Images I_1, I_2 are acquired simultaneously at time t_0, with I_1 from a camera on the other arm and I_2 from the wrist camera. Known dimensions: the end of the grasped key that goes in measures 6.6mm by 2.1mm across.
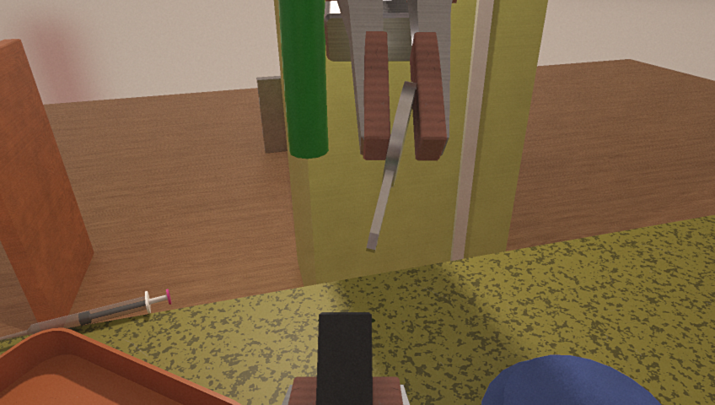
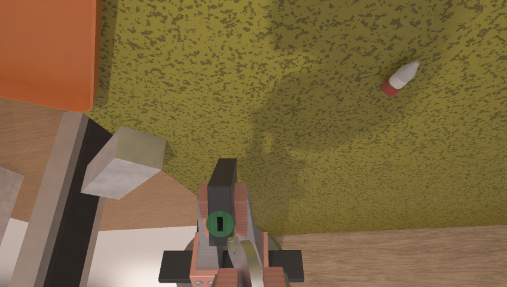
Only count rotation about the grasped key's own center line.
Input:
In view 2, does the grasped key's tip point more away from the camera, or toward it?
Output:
away
